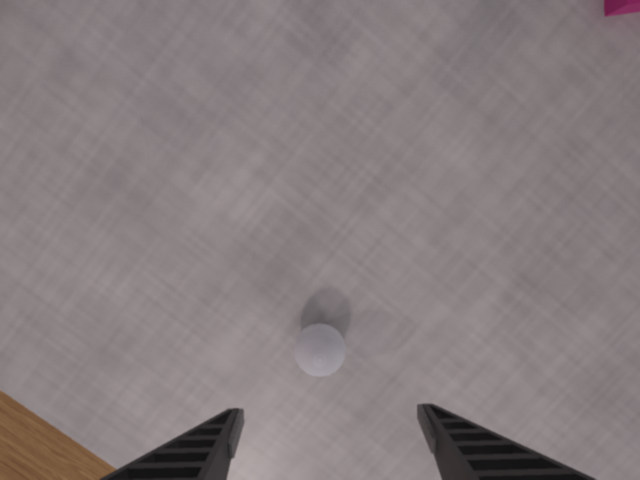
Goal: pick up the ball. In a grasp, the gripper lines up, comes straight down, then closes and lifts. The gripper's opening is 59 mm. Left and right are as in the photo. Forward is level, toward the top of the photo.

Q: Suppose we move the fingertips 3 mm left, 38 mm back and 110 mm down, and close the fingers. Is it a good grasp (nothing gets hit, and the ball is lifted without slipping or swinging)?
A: No.
